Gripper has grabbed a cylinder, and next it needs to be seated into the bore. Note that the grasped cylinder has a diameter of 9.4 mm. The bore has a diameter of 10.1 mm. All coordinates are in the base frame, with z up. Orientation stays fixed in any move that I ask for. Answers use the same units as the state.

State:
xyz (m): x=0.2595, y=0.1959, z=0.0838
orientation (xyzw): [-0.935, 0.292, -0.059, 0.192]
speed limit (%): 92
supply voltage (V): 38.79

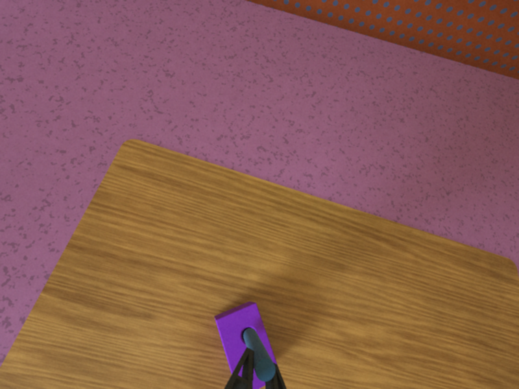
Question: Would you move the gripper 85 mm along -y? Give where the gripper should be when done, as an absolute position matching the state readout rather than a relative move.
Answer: x=0.2595, y=0.1109, z=0.0838
